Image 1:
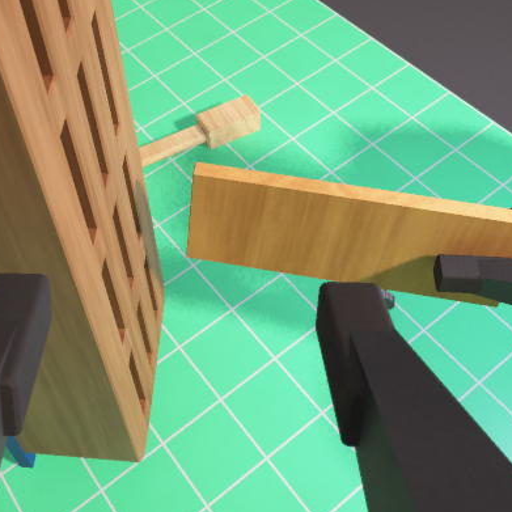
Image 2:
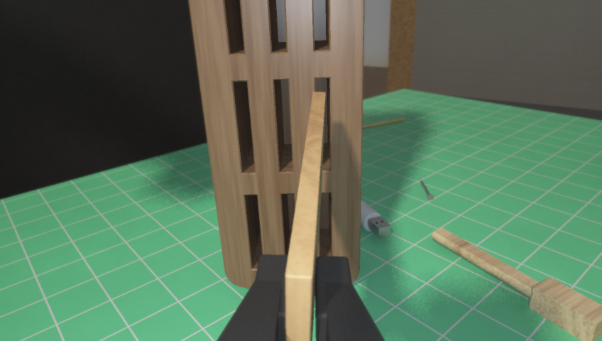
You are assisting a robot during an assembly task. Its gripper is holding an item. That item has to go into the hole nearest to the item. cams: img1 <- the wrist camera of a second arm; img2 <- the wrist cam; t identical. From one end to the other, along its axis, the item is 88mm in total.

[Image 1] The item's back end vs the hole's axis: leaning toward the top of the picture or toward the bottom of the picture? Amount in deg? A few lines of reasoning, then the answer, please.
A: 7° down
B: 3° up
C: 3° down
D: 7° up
Tip at (190, 212)
50 mm back along its center line: (374, 240)
If it were straight, that would be at (377, 219)
The difference has a component of 21.7 px toward the bottom of the picture
At about 3.77 px/mm, that's 21.7 / 3.77 = 5.8 mm
Its back end leans asin(5.8 / 50) = 7° that way, so its tip points toward the top of the picture
=> A

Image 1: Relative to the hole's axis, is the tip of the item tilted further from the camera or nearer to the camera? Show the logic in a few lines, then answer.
If it were straight, the item would be seen about 84° from end-on
It's seen about 87° from end-on
Its back end leans 87 - 84 = 3° further from the camera, so its tip points nearer to the camera
=> nearer

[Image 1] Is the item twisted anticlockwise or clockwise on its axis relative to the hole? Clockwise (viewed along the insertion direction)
clockwise

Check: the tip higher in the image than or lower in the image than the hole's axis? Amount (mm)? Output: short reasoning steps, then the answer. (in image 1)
Tip at (190, 212), hole at (133, 201)
Gap along the axis ≈ 16.2 mm
Pushed straight in, it lands at (132, 209)
Its miss has a component of 8.1 px toward the bottom of the picture
Scale that way ≈ 3.61 px/mm
Offset = 8.1 / 3.61 = 2.2 mm
=> 2.2 mm lower

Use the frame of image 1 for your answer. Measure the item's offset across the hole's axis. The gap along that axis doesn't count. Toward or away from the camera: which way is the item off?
Toward the camera

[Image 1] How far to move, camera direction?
1.3 mm away from the camera.
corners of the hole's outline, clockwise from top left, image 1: (126, 150), (142, 231), (140, 247), (122, 166)
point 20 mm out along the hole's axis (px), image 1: (204, 204)
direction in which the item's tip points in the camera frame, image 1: [-0.99, -0.14, 0.09]
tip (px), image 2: (317, 140)
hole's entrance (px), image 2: (323, 126)
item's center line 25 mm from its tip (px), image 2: (314, 175)
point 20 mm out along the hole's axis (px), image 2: (325, 143)
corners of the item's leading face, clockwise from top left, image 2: (313, 91), (325, 92), (321, 184), (310, 184)
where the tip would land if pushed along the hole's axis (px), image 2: (316, 127)

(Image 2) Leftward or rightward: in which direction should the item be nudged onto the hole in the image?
Rightward
